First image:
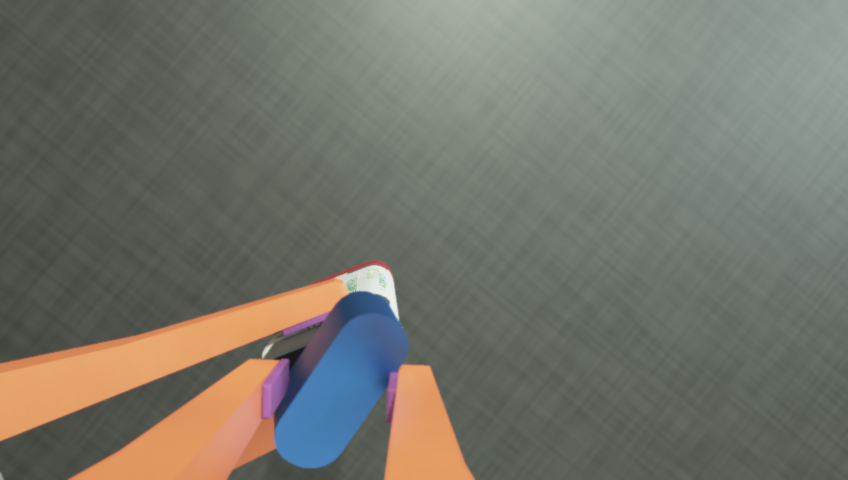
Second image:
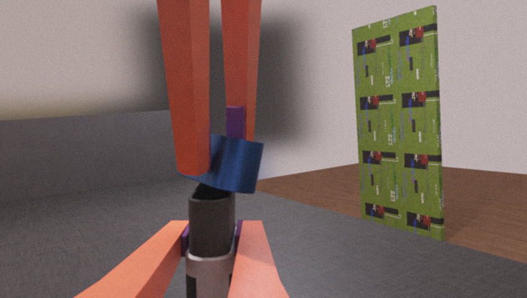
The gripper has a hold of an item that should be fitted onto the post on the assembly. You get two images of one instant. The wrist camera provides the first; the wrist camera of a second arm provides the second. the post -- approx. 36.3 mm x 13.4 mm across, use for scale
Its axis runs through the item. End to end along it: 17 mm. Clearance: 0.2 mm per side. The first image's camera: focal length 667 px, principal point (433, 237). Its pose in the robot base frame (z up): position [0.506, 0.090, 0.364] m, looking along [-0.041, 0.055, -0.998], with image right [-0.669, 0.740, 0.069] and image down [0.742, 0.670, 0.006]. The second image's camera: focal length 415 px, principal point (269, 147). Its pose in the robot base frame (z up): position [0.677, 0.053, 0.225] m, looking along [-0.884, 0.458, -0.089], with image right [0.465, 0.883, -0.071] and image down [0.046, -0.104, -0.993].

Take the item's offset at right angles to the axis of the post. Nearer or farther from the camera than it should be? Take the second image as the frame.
farther
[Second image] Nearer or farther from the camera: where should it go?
nearer
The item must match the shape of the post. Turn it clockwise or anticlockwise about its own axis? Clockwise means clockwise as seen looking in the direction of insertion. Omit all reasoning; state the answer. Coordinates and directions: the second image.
clockwise
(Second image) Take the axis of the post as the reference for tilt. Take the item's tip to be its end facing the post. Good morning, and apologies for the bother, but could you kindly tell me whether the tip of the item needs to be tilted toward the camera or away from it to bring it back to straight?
Away
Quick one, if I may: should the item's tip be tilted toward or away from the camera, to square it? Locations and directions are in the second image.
Away
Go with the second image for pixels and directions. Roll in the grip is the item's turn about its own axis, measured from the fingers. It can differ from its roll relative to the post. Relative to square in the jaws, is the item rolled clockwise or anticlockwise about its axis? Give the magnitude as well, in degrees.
clockwise, 33 degrees
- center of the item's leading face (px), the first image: (334, 361)
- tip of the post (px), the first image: (326, 363)
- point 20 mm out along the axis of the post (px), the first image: (318, 388)
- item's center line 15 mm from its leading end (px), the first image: (340, 388)
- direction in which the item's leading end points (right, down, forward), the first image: [-0.23, -0.22, 0.95]
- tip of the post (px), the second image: (213, 189)
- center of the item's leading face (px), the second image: (213, 182)
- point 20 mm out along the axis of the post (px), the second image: (212, 133)
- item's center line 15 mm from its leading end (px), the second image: (221, 141)
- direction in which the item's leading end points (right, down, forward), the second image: [-0.19, 0.98, 0.00]
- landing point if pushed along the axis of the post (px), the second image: (214, 188)
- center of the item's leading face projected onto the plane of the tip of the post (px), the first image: (335, 359)
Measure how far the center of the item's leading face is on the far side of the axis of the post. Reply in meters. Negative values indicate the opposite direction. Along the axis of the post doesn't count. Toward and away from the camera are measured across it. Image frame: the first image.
-0.002
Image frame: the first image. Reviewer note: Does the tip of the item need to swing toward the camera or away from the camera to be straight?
The tip needs to swing 5° away from the camera.
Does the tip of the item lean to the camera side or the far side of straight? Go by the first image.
It leans to the camera side, by 5°.
